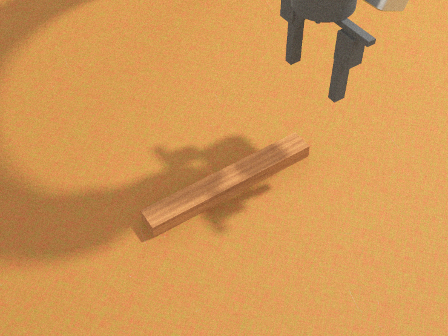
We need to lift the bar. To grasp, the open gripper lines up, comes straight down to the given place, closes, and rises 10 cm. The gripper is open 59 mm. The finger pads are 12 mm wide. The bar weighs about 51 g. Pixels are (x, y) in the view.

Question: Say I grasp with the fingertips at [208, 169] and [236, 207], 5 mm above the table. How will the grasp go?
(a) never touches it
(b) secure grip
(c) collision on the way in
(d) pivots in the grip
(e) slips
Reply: b
